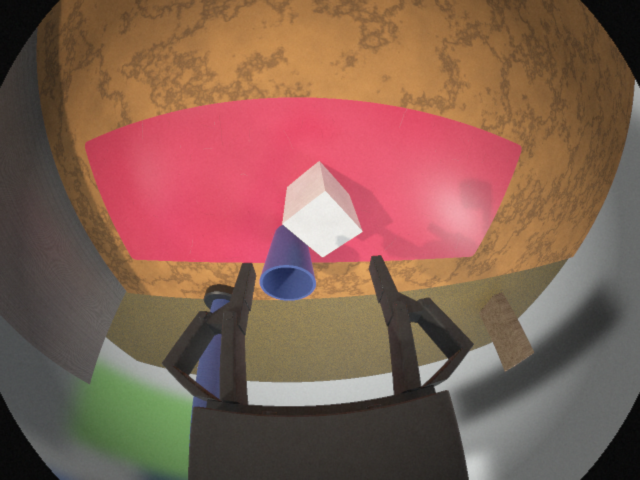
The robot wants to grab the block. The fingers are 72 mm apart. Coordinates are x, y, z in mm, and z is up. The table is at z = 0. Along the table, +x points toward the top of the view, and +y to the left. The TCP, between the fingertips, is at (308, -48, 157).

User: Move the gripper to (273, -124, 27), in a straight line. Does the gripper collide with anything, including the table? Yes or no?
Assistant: Yes
